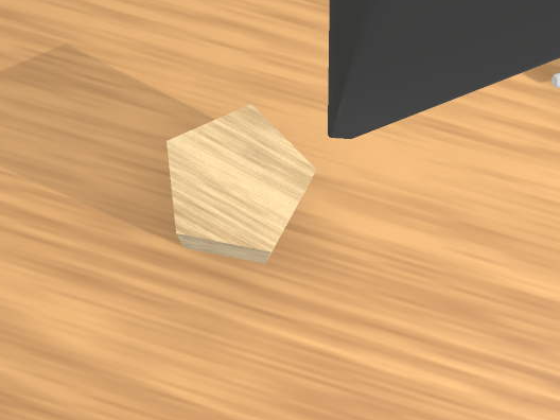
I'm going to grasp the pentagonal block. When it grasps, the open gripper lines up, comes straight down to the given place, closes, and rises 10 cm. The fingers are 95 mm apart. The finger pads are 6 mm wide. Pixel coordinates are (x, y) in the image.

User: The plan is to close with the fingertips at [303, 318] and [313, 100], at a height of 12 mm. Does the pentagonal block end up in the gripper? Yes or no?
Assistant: No
